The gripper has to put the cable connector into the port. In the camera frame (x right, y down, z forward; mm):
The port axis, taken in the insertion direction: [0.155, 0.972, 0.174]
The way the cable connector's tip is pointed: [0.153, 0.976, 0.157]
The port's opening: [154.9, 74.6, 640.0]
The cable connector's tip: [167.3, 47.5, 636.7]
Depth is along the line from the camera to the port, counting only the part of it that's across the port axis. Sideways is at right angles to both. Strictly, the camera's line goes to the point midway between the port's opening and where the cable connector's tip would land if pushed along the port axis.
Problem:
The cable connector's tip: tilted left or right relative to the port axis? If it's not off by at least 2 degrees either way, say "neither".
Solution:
neither
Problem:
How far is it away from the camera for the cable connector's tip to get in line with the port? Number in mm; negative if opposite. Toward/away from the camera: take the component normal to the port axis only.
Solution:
-4.9
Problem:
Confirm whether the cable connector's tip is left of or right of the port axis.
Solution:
right
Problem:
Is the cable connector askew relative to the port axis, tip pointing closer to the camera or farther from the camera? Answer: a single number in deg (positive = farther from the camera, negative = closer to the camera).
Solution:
-1
